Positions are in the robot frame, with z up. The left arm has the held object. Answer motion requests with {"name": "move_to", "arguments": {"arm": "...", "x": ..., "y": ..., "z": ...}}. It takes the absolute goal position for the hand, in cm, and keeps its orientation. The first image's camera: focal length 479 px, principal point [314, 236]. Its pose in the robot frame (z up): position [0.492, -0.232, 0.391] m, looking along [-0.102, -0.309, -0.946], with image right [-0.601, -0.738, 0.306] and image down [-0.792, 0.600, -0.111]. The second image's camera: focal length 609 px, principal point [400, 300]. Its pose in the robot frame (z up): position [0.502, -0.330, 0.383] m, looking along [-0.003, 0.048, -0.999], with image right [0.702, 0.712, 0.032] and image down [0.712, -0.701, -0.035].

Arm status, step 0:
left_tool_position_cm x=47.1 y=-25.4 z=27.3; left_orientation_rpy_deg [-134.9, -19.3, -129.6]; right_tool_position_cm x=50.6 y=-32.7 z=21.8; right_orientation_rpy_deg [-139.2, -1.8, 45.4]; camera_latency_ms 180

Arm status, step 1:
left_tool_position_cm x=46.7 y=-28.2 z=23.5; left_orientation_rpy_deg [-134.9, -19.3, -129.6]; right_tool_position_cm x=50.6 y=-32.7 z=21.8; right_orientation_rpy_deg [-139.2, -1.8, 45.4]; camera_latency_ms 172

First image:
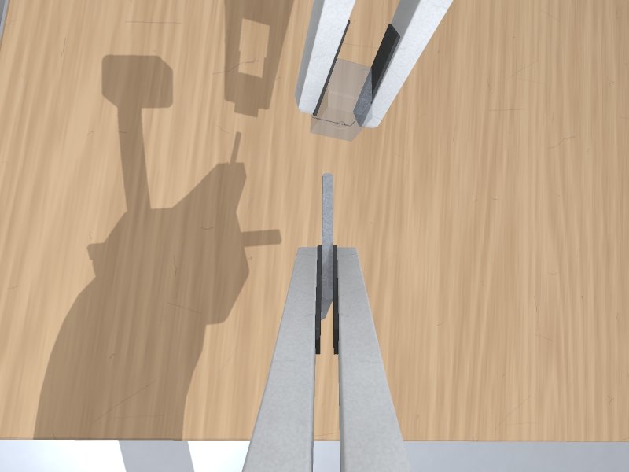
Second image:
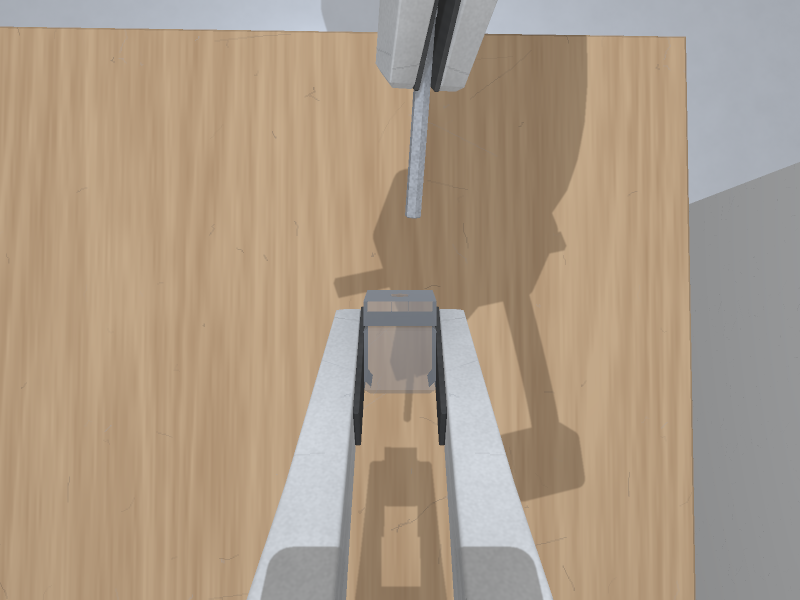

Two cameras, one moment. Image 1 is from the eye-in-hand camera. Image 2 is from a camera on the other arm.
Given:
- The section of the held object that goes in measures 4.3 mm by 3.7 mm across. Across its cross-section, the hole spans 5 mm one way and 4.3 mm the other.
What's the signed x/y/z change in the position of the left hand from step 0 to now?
x=-0.4 y=-2.8 z=-3.8
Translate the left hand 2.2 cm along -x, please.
{"name": "move_to", "arguments": {"arm": "left", "x": 44.5, "y": -28.2, "z": 23.5}}
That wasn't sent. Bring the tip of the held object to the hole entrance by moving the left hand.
{"name": "move_to", "arguments": {"arm": "left", "x": 47.9, "y": -29.9, "z": 23.5}}
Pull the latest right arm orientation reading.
[-139.2, -1.8, 45.4]
